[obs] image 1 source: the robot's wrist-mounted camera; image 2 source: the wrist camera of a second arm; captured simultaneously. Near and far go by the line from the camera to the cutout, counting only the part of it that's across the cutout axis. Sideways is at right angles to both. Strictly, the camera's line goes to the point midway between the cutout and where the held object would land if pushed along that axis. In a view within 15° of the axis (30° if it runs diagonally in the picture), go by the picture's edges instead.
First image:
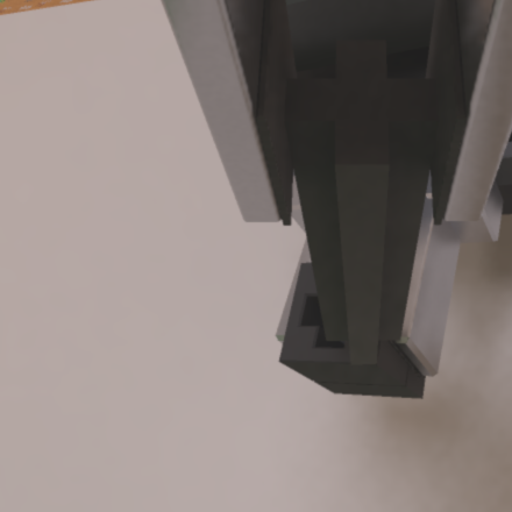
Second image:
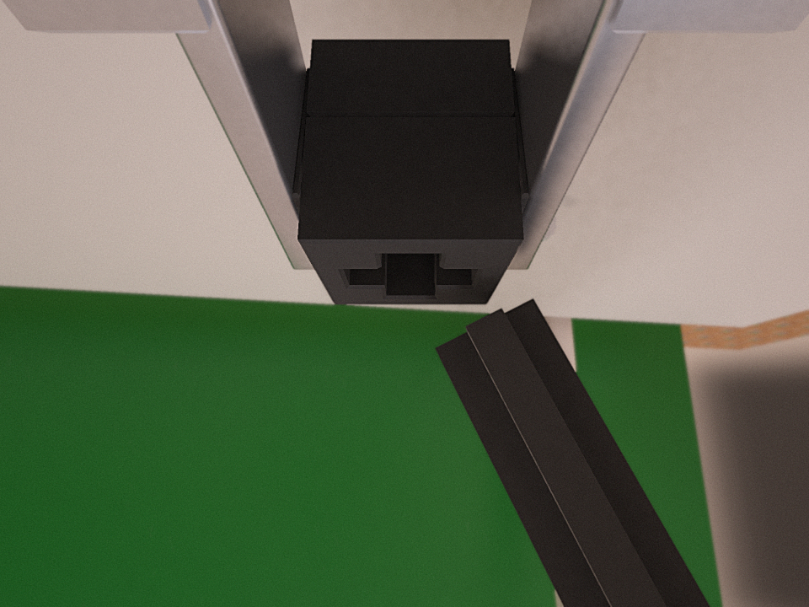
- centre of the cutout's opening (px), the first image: (335, 309)
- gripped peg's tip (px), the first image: (363, 328)
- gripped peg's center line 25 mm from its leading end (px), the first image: (363, 290)
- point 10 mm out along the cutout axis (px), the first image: (316, 294)
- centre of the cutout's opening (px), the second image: (410, 279)
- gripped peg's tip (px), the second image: (483, 326)
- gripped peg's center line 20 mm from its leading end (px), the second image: (544, 439)
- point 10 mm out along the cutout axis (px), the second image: (410, 343)
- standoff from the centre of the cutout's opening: 5.6 mm
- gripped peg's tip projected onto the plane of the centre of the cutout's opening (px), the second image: (482, 293)
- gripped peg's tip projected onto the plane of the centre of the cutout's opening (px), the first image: (373, 336)

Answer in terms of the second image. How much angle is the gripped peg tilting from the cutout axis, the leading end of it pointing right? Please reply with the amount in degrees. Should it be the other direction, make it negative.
-25.4

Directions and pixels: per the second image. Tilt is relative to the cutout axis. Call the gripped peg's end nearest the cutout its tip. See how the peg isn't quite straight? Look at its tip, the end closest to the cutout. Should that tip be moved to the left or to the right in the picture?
Right

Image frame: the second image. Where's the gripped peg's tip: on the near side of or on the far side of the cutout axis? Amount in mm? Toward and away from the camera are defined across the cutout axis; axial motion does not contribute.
8.1 mm to the far side

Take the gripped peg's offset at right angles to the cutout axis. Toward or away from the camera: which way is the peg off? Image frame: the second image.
Away from the camera

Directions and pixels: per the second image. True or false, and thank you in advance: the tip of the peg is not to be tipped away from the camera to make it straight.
False

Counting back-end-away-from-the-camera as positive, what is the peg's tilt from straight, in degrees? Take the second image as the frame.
2.5 degrees

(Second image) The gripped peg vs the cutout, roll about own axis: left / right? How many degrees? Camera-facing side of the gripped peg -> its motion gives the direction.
10.0° left

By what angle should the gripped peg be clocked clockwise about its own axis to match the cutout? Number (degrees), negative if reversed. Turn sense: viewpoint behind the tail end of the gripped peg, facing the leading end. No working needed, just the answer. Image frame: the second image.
10.0

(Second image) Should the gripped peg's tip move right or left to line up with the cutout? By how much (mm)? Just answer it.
11.4 mm left

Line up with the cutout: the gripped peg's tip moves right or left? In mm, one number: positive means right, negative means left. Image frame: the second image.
-11.4
